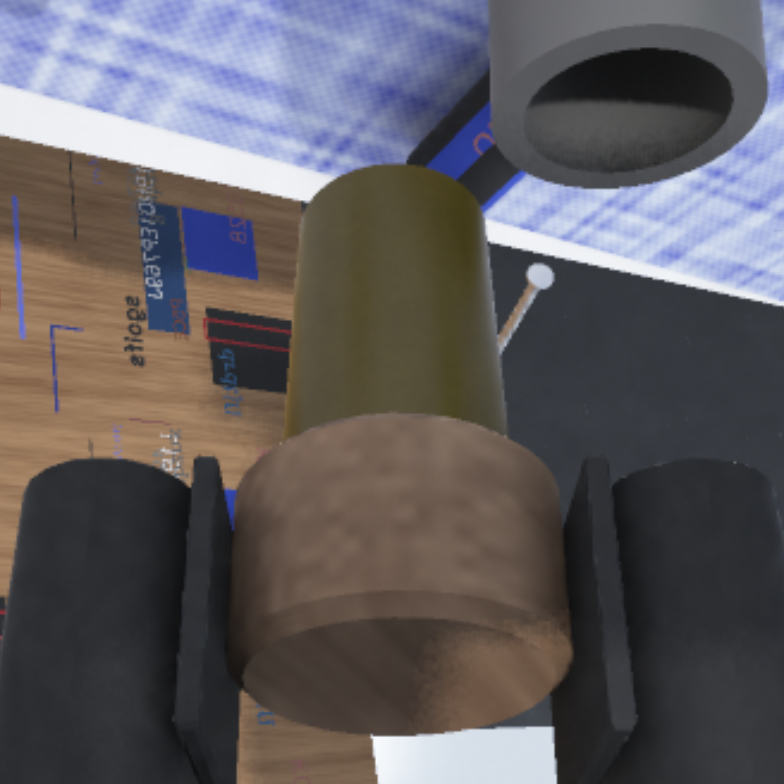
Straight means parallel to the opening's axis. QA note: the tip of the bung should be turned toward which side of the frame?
Right
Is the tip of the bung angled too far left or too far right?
Too far left
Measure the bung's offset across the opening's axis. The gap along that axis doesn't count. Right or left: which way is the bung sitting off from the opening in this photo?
left
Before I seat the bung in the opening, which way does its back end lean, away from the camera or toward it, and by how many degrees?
Toward the camera, by 14 degrees.
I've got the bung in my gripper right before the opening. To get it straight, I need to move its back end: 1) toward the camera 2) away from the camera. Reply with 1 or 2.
2
